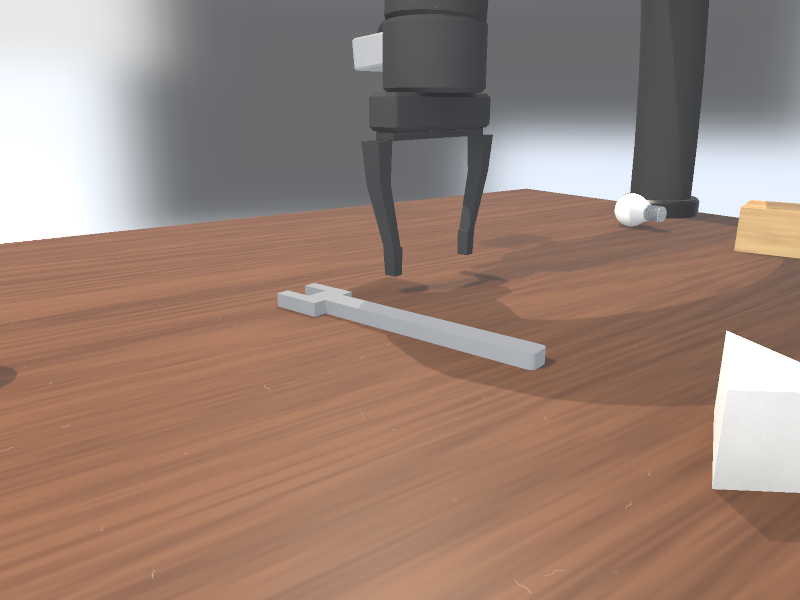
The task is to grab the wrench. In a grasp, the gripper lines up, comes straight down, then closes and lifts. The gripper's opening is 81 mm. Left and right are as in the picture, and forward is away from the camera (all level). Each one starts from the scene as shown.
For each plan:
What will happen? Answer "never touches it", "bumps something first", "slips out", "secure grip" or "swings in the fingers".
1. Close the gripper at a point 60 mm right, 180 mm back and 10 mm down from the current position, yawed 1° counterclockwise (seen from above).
never touches it
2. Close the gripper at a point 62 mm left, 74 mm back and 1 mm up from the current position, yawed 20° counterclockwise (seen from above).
never touches it
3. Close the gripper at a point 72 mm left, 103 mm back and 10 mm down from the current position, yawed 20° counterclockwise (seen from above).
bumps something first
